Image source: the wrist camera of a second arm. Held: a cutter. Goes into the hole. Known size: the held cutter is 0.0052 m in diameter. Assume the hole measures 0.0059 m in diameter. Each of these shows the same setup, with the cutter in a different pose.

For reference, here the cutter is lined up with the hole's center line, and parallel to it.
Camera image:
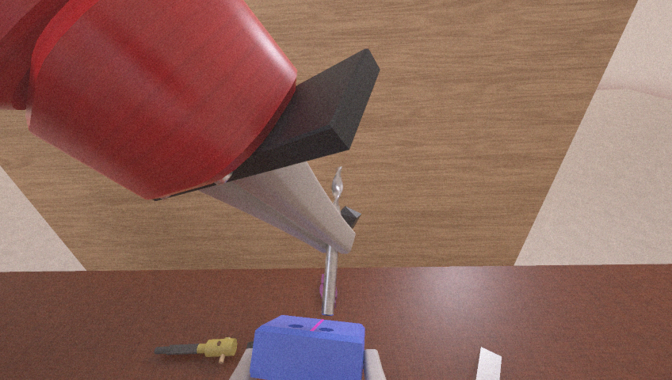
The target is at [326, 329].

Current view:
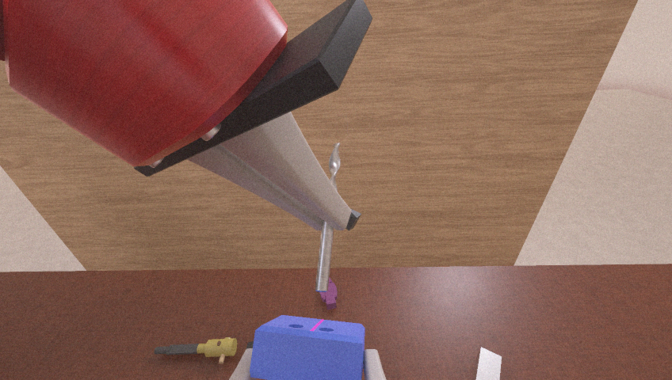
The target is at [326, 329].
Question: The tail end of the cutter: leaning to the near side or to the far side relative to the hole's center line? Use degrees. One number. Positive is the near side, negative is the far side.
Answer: 3
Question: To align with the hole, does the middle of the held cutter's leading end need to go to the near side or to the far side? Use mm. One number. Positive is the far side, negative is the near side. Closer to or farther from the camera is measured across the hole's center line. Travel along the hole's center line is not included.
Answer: 3
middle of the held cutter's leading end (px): [321, 291]
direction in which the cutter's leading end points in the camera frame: [-0.10, 0.97, -0.22]

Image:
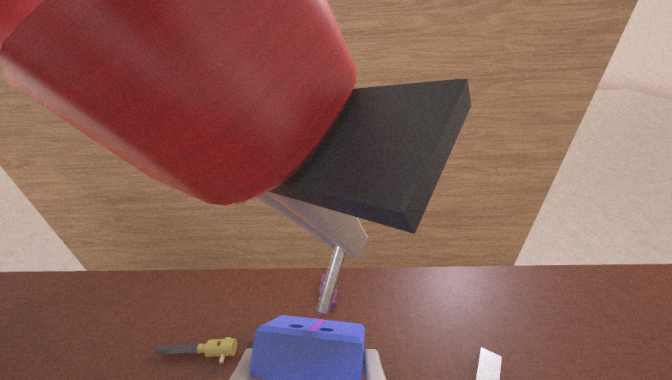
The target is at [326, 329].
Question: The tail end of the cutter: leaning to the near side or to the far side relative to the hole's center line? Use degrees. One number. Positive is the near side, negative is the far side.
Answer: 11
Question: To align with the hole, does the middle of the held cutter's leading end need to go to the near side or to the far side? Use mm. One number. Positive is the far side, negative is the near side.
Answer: 2
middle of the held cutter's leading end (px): [322, 311]
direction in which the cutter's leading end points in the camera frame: [-0.29, 0.96, -0.08]
